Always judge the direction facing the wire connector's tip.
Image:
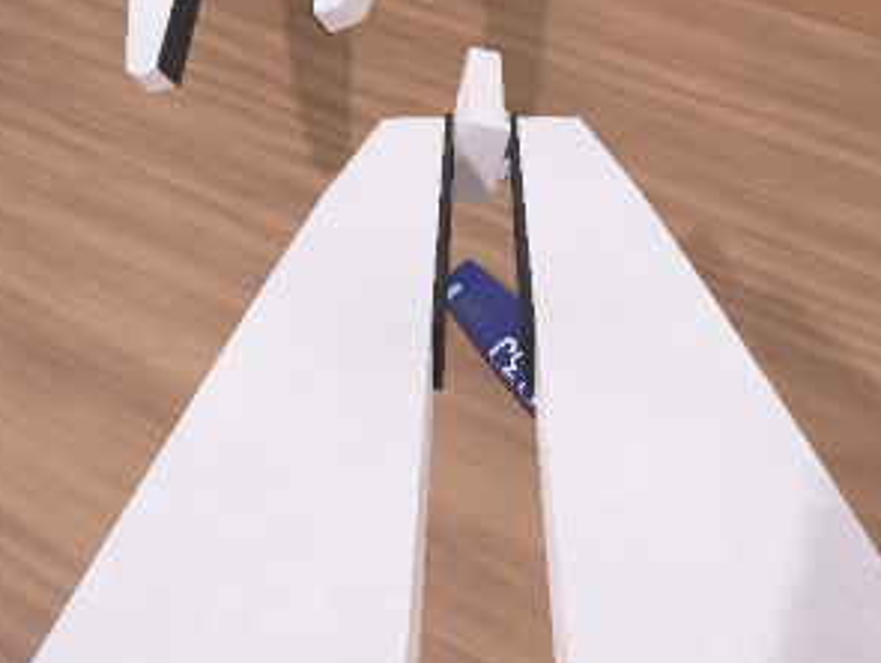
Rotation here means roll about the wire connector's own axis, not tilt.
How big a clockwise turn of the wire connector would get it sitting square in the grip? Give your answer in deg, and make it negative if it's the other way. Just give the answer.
14

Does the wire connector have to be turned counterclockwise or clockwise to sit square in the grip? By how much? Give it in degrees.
Clockwise, 14°
